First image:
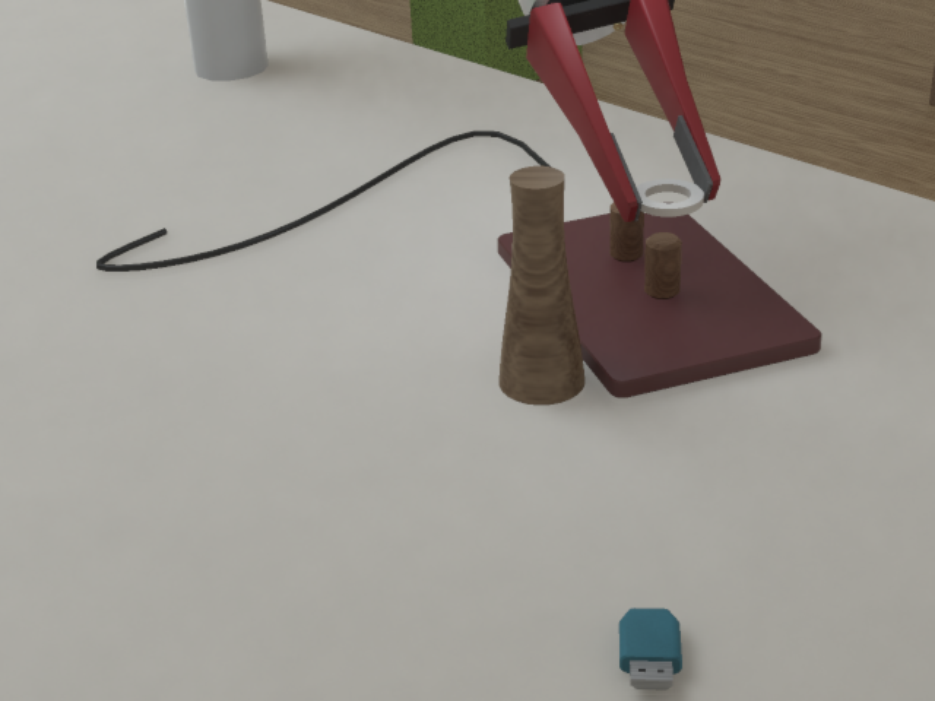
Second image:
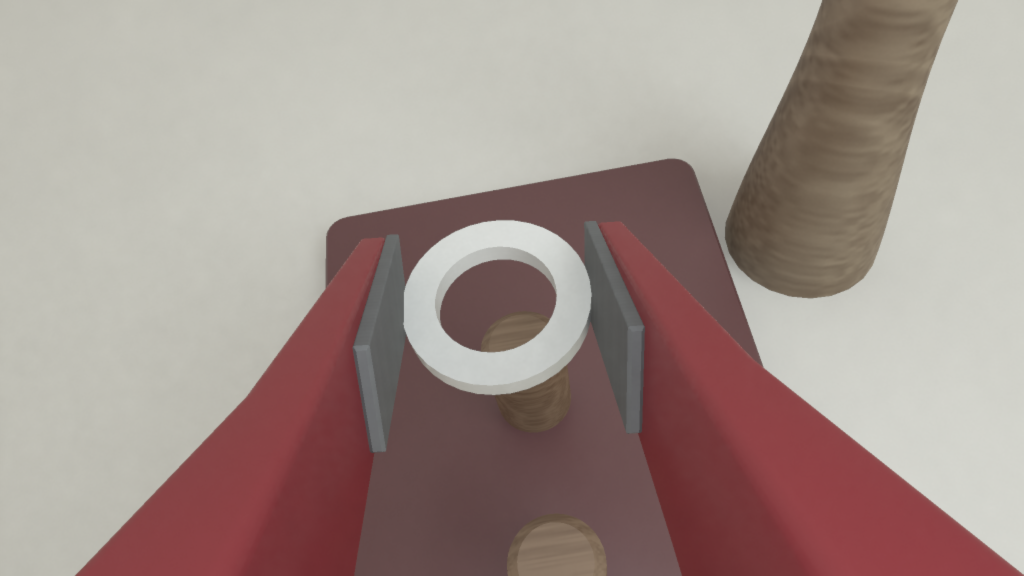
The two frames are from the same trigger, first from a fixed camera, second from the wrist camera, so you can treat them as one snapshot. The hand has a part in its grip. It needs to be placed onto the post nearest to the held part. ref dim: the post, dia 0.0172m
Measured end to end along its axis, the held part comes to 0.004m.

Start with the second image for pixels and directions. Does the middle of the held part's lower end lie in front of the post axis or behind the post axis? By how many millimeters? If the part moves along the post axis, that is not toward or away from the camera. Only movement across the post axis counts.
1.6 mm in front

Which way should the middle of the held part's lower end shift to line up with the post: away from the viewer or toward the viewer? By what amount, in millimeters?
1.6 mm away

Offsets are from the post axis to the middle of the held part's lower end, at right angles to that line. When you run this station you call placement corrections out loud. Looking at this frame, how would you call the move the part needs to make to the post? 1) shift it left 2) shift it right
2

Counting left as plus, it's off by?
2.6 mm

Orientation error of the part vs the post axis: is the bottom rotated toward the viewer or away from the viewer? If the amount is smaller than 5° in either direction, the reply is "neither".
neither

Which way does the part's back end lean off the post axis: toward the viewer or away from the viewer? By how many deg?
0°

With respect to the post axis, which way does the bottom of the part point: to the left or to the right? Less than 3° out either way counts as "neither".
neither
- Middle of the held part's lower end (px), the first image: (667, 201)
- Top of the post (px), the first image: (663, 238)
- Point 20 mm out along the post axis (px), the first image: (664, 200)
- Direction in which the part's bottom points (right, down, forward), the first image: [0.05, 0.85, 0.52]
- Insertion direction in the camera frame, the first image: [0.05, 0.85, 0.52]
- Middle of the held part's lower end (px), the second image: (498, 309)
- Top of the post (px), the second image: (521, 343)
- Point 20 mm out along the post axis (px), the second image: (509, 292)
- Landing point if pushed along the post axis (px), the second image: (510, 353)
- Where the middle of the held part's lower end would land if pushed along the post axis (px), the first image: (666, 235)

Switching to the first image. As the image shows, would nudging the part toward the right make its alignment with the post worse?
Yes
